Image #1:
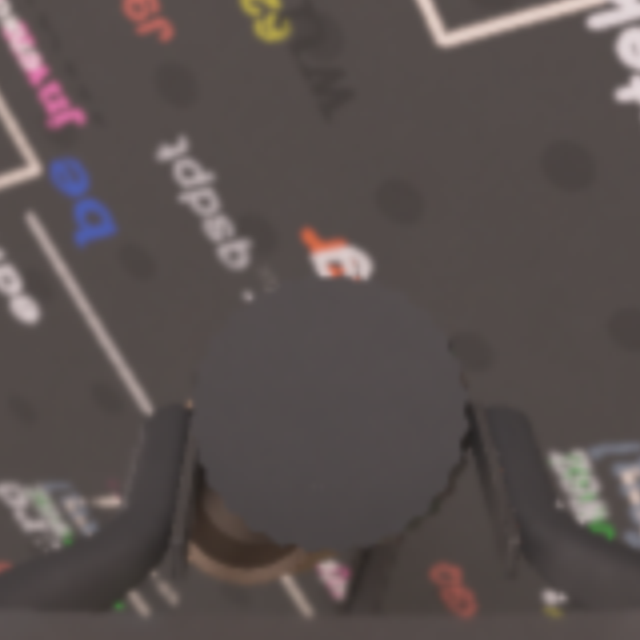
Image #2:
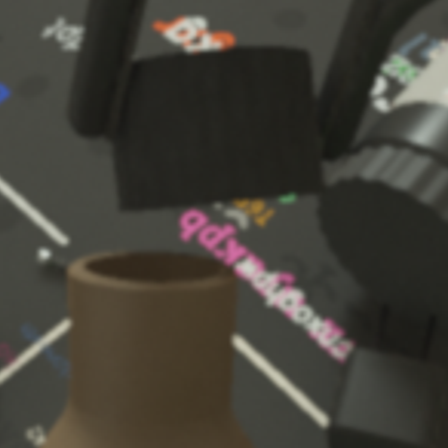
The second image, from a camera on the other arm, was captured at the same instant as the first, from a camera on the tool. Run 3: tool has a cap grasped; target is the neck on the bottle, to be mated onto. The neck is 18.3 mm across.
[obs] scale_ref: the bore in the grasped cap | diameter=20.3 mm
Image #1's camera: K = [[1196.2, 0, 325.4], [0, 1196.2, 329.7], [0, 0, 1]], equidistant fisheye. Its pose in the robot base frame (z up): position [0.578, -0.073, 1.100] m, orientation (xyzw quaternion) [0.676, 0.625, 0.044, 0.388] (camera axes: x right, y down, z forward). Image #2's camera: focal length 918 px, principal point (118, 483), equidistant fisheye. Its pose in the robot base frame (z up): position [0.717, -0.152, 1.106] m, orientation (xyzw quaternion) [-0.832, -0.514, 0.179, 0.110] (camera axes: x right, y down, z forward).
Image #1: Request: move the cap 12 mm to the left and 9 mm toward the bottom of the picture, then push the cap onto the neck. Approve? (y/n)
No. Swing the cap's back end 5° to the right and 10° toward the bottom of the picture, pivoting on its leading end. Then make that move, and push it straight on.

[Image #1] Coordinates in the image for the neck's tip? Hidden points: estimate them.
(245, 500)

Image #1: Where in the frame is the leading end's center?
(351, 426)

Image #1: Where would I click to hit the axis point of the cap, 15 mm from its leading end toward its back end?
(329, 413)

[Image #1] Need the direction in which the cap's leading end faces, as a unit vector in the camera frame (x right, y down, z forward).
[0.15, 0.16, 0.98]

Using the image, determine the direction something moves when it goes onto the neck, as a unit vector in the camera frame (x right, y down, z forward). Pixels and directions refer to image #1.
[0.06, -0.01, 1.00]

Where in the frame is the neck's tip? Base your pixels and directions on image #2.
(153, 266)

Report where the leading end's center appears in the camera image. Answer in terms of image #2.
(222, 201)

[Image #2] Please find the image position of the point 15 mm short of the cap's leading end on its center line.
(207, 78)

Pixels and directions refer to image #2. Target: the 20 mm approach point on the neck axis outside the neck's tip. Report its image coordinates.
(157, 82)

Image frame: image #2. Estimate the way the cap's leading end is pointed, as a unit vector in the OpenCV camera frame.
[0.12, 0.94, 0.31]

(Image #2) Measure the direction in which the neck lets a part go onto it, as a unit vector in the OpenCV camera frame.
[-0.01, 0.90, 0.44]

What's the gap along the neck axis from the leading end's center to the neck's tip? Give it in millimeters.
6 mm

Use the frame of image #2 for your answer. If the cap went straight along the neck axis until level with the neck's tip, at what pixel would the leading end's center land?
(220, 248)

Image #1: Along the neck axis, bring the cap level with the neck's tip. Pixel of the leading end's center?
(353, 421)

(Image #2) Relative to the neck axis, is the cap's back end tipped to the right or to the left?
left

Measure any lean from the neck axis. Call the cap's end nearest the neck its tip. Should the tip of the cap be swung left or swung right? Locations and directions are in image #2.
It should be swung left.

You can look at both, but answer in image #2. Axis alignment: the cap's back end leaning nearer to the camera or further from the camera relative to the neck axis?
further

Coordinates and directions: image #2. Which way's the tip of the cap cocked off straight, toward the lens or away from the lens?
Toward

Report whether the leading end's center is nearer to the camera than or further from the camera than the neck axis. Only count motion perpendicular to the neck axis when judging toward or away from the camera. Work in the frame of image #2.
further

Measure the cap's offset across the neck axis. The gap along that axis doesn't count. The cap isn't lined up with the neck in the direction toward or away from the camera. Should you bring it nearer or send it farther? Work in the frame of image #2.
Nearer
